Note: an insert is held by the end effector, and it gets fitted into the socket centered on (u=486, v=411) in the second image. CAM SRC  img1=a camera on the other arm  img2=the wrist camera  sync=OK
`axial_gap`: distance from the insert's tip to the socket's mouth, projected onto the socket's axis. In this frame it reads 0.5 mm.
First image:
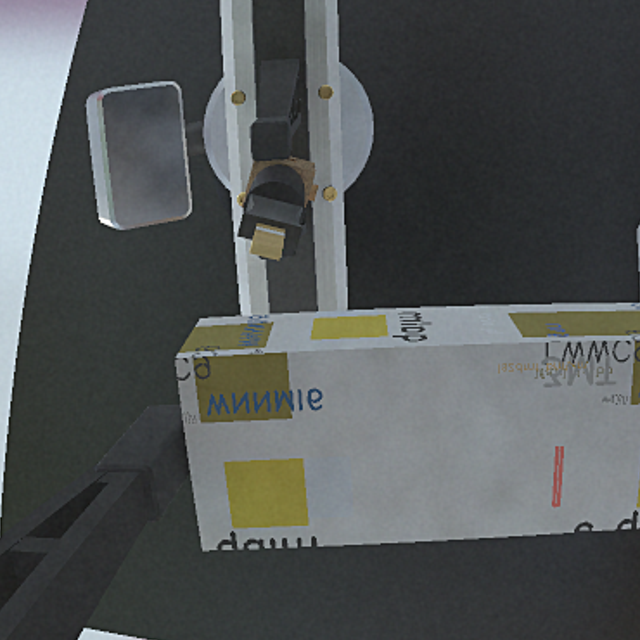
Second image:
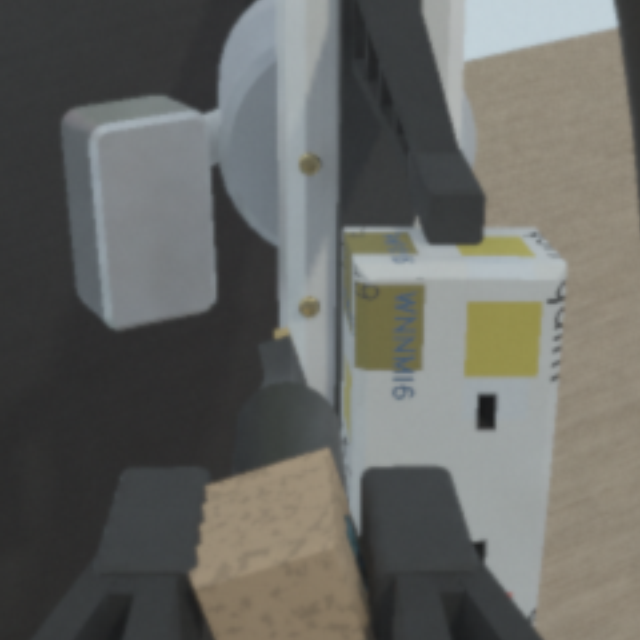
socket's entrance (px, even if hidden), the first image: (344, 420)
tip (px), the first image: (265, 251)
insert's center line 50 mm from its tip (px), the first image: (276, 197)
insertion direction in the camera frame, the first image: [0.07, 0.41, -0.91]
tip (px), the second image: (287, 344)
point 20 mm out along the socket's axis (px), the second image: (515, 474)
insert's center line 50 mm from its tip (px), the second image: (289, 489)
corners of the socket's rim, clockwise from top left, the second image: (478, 393), (496, 393), (494, 429), (476, 430)
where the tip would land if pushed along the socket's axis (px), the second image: (286, 342)
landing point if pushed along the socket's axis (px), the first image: (265, 251)

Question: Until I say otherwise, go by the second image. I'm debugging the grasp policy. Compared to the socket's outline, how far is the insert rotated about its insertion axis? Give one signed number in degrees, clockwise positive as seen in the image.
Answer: -18°

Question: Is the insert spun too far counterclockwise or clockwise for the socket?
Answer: Counterclockwise

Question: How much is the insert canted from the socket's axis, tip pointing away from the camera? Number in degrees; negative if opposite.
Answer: 4

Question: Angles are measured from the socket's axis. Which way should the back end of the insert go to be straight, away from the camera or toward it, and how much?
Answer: Away from the camera, 4 degrees.

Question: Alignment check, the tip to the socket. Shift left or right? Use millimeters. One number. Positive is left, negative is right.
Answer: -22.9

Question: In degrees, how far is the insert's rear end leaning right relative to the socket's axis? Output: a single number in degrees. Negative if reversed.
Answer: -1

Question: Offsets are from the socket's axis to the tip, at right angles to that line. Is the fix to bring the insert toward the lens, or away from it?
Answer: Away from the lens, 18.3 mm.

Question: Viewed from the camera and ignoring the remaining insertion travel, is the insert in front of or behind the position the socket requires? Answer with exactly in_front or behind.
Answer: in_front

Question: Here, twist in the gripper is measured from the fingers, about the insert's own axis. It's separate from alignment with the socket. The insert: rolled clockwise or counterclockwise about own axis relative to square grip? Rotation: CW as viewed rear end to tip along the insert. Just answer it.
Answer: counterclockwise

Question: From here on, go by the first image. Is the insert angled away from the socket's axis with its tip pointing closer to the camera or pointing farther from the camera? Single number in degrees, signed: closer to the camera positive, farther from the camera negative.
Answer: -1
